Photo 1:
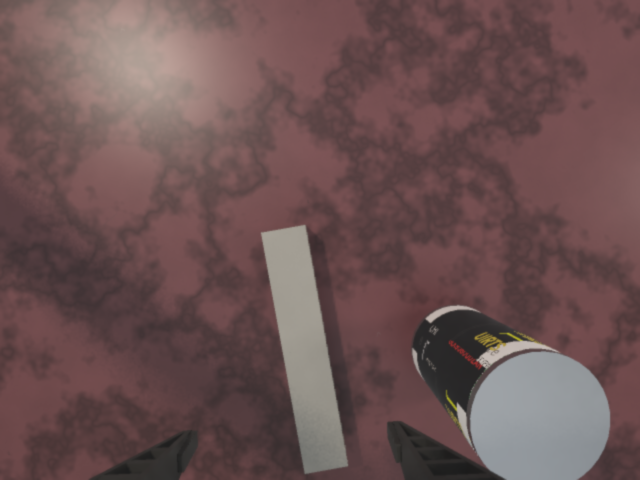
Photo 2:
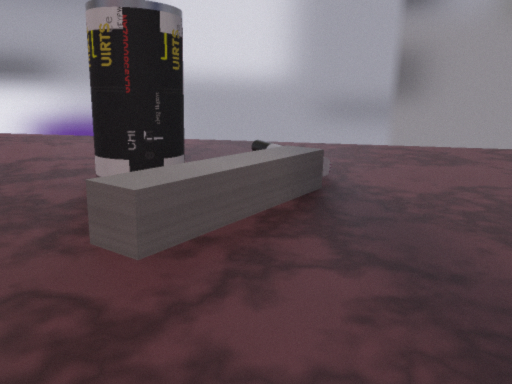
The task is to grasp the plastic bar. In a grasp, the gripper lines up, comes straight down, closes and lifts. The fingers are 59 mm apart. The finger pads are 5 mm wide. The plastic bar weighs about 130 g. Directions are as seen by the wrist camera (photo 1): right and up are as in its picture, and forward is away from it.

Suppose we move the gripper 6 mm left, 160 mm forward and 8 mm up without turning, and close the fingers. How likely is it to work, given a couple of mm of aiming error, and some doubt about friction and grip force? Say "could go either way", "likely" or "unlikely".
could go either way

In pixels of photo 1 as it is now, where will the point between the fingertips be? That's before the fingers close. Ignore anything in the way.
[298, 315]

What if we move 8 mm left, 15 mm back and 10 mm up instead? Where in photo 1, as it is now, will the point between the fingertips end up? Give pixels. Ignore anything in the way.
[261, 423]

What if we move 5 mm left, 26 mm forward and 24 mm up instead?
[283, 336]

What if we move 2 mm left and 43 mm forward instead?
[293, 385]

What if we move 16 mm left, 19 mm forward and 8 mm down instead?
[252, 431]
